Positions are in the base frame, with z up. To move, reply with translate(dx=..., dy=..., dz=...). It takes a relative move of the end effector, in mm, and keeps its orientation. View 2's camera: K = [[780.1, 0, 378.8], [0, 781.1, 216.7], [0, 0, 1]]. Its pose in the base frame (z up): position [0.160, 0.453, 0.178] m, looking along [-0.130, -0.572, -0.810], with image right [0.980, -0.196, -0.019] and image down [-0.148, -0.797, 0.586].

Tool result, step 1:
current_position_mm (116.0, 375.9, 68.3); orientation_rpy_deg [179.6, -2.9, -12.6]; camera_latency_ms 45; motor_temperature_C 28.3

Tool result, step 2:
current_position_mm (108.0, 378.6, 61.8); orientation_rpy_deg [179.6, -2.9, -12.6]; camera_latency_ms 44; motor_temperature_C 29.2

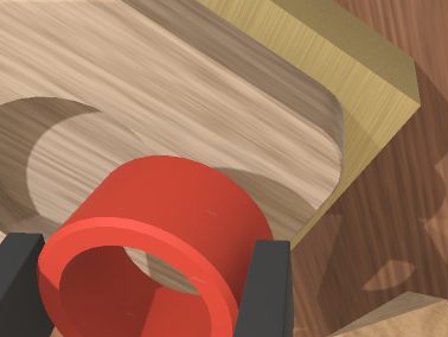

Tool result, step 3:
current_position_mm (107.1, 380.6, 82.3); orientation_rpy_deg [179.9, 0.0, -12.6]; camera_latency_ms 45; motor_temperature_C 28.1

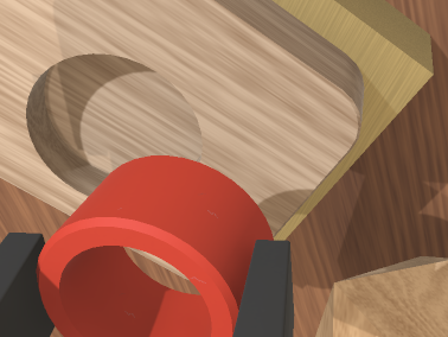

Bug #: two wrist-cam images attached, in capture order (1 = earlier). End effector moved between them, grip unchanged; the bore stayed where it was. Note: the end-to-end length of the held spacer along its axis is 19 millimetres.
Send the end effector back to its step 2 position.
translate(dx=0.9, dy=-2.0, dz=-20.5)

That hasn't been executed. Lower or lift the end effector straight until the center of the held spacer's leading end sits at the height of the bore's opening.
translate(dx=0.0, dy=0.0, dz=-32.8)
